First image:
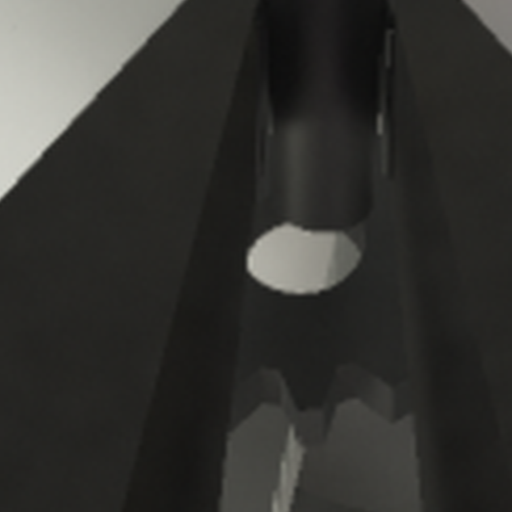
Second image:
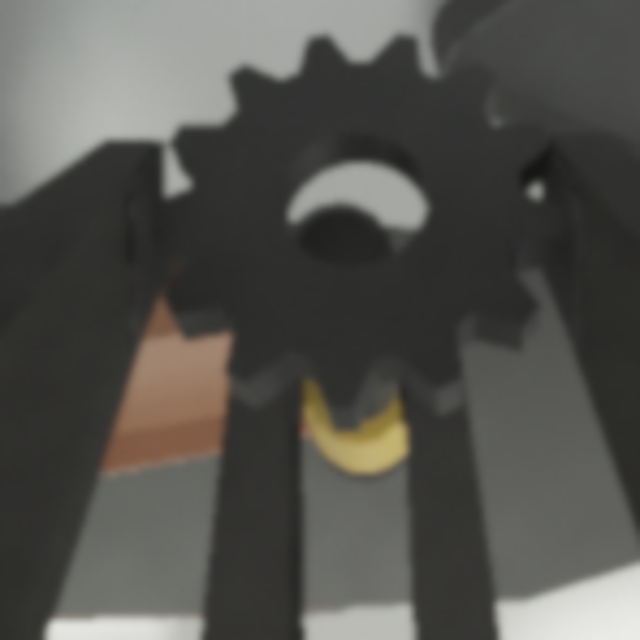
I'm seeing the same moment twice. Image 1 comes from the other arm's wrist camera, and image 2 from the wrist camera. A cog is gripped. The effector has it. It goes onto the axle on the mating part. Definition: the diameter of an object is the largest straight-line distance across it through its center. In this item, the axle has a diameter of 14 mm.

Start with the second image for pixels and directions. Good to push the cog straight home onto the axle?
Not yet. Swing the cog's rear end 5° toward the camera, pivoting on its leading end. Shift the cog 3 mm left. Then slide it straight on.
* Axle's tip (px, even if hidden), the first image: [323, 203]
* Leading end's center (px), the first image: [301, 237]
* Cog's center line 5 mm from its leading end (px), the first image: [303, 261]
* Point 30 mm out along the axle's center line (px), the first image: [322, 356]
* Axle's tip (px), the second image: [336, 246]
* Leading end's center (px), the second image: [357, 226]
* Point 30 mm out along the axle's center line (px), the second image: [318, 134]
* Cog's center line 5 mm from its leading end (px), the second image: [354, 206]
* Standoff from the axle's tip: 6 mm
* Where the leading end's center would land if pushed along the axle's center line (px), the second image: [359, 246]
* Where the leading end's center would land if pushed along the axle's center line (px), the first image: [301, 203]
